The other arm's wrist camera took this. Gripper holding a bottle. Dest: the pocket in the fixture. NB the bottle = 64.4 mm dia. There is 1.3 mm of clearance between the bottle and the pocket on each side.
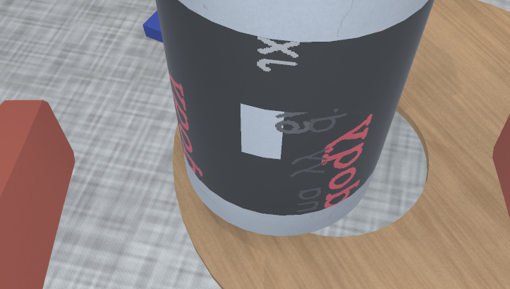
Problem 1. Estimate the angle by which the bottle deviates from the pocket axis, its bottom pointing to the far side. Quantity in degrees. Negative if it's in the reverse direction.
0

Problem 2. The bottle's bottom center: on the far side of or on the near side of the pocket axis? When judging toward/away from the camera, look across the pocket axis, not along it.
near side

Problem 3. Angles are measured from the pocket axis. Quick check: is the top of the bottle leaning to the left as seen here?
No.
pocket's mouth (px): [334, 152]
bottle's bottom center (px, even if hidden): [280, 154]
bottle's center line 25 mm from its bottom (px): [284, 106]
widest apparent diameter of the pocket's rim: 188 px
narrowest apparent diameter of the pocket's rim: 152 px
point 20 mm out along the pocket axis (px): [338, 116]
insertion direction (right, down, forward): [-0.01, 0.56, 0.83]
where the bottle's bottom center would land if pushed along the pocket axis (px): [280, 162]
